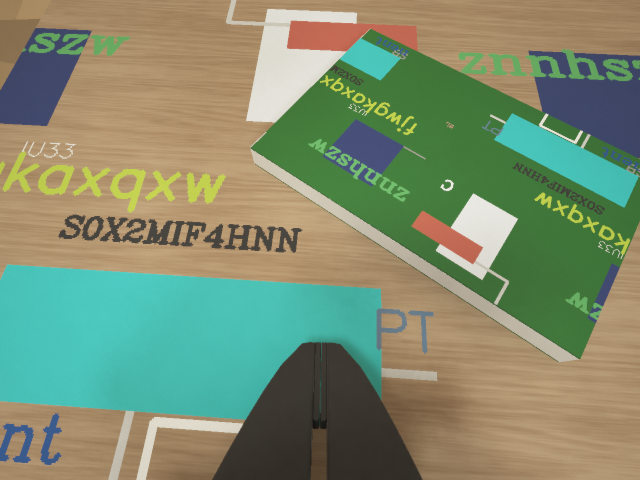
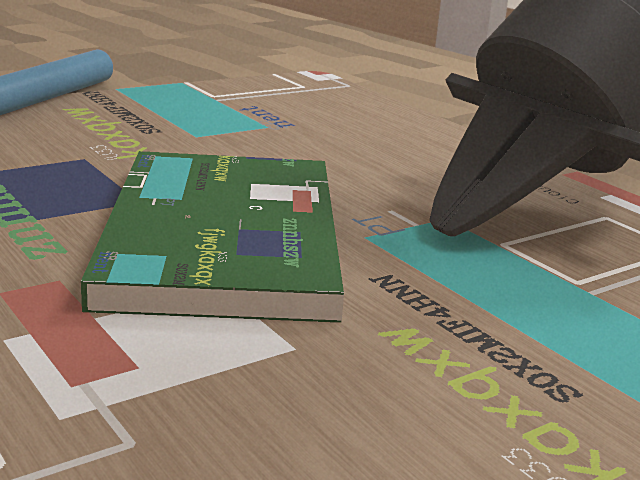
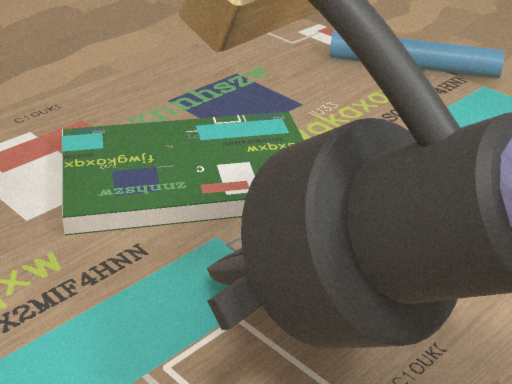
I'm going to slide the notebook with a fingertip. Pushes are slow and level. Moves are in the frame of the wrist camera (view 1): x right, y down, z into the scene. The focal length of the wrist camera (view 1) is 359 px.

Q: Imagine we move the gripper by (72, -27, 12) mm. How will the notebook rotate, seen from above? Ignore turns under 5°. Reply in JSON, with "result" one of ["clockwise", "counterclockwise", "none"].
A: {"result": "counterclockwise"}

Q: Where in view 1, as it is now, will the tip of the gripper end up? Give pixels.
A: (510, 266)

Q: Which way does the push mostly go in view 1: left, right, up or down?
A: right

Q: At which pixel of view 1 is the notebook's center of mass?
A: (448, 166)
